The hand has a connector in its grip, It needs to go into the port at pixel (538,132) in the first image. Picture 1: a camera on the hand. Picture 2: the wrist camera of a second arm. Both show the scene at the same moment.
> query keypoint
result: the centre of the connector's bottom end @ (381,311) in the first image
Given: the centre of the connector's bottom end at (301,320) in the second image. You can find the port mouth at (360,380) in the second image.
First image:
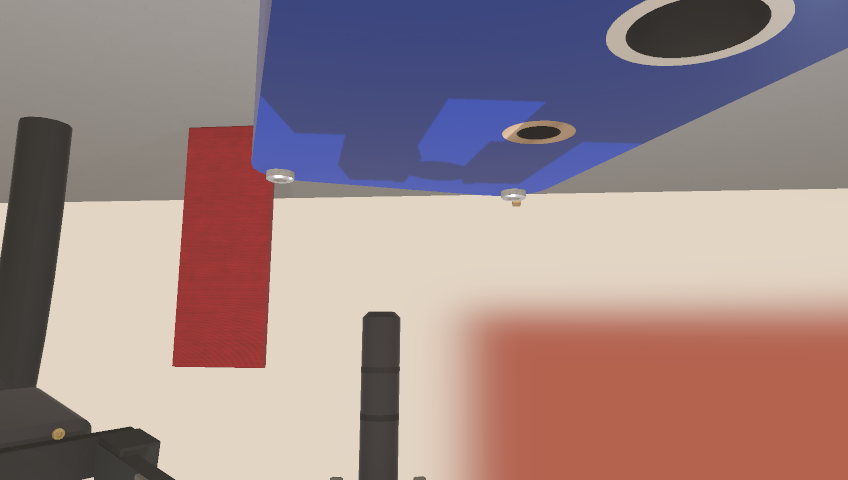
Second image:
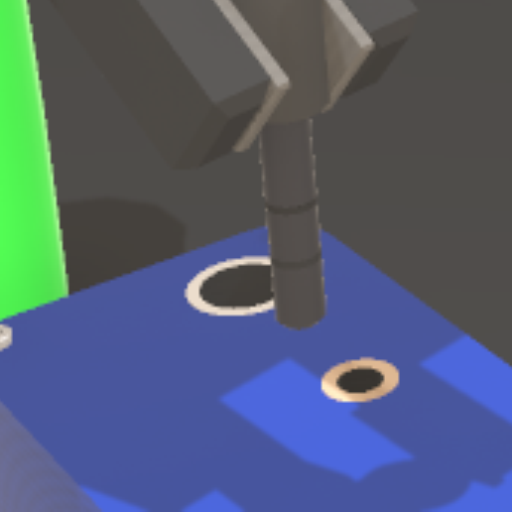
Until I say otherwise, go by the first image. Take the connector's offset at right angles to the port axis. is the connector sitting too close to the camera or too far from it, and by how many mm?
too far from the camera, 13.7 mm

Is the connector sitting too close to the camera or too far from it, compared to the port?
Too far
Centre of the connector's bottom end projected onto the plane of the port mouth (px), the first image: (384,158)
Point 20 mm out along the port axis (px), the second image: (350,254)
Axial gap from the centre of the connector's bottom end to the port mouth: 26.6 mm
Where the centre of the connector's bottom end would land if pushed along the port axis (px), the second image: (317,501)
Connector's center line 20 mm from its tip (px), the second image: (288,177)
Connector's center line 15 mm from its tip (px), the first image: (379,403)

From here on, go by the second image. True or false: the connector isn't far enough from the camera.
True
